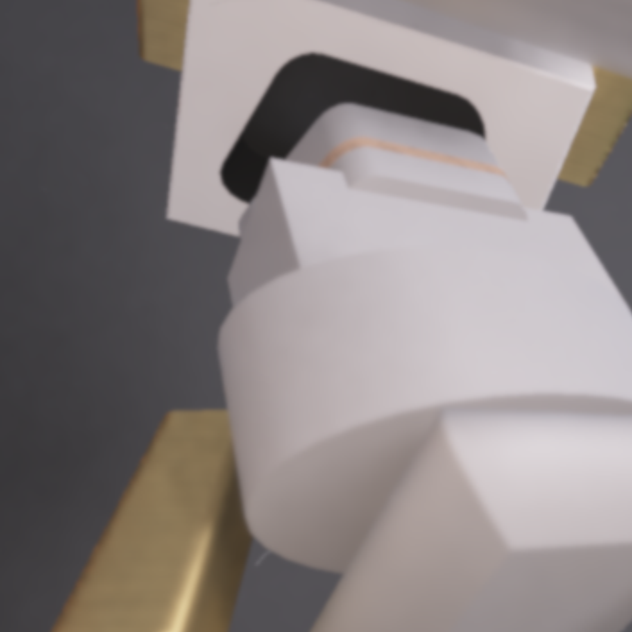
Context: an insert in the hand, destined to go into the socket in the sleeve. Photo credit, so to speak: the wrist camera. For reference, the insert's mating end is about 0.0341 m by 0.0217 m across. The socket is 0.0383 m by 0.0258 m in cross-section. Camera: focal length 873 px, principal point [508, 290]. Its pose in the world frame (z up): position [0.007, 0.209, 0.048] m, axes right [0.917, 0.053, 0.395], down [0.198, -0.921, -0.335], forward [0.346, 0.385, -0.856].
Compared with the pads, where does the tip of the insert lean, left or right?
Left

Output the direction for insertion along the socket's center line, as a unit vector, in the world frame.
[0.14, 0.88, -0.46]

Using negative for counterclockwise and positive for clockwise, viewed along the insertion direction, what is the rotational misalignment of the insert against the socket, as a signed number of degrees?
+8°

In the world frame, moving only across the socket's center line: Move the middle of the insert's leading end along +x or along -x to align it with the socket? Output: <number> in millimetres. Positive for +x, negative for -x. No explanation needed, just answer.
-2.5

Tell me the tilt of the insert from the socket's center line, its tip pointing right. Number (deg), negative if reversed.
-20

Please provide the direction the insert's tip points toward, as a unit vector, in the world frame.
[-0.21, 0.85, -0.48]

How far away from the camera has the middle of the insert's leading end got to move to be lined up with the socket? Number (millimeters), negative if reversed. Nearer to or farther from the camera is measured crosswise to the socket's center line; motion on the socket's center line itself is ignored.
0.0
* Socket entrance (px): [369, 157]
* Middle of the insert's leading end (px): [383, 184]
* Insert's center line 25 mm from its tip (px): [437, 314]
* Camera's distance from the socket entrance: 12.2 cm
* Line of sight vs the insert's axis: 39°
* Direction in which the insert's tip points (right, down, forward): [-0.34, -0.67, 0.66]
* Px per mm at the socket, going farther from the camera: 6.3
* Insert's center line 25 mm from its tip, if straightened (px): [359, 306]
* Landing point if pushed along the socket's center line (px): [388, 162]
